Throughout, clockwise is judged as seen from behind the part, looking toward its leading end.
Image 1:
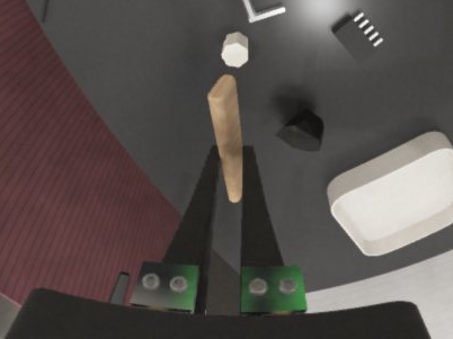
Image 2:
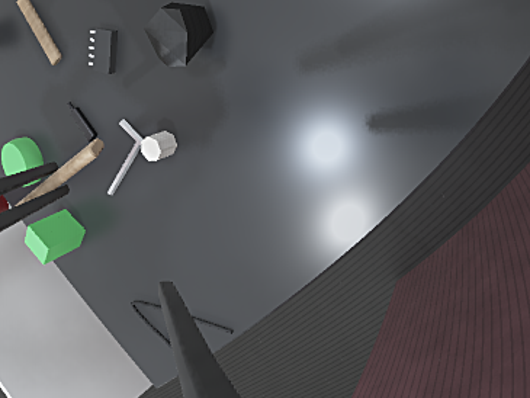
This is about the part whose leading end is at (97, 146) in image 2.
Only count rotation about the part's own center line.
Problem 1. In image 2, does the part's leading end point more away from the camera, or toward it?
toward
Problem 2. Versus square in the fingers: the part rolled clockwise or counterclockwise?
clockwise
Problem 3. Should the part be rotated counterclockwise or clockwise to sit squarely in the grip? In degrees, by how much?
24.3° counterclockwise
